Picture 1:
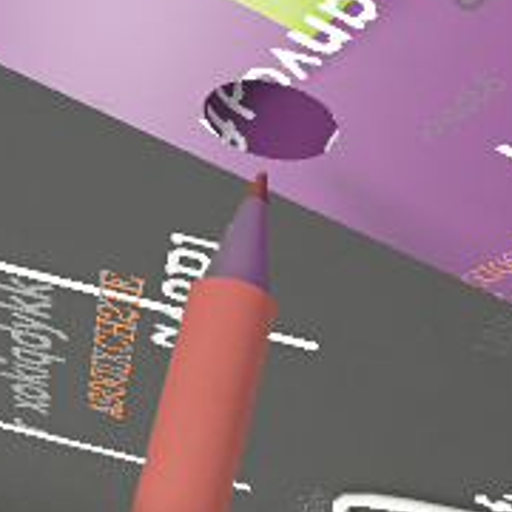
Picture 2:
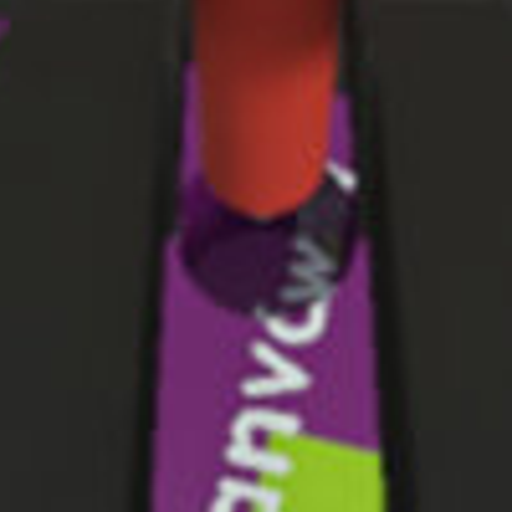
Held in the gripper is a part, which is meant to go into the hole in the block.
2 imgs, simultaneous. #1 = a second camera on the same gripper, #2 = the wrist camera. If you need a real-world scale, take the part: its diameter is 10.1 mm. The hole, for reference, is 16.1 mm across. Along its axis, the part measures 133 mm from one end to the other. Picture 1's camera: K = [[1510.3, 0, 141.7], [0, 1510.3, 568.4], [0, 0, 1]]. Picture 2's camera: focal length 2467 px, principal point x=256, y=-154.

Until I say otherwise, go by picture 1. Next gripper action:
It's lined up and straight, so slide it straight in.
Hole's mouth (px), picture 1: x=270, y=121
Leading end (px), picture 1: x=263, y=173
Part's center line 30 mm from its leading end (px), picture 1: x=204, y=411
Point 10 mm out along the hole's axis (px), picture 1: x=251, y=196
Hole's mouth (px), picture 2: x=266, y=229
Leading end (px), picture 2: x=261, y=215
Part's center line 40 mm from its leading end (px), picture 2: x=265, y=41
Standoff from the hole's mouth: 7.4 mm
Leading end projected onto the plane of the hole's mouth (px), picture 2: x=261, y=241
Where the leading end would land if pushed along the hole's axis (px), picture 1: x=276, y=118
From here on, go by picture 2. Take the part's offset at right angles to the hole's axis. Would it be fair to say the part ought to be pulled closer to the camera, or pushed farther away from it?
pushed
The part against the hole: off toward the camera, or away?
toward the camera
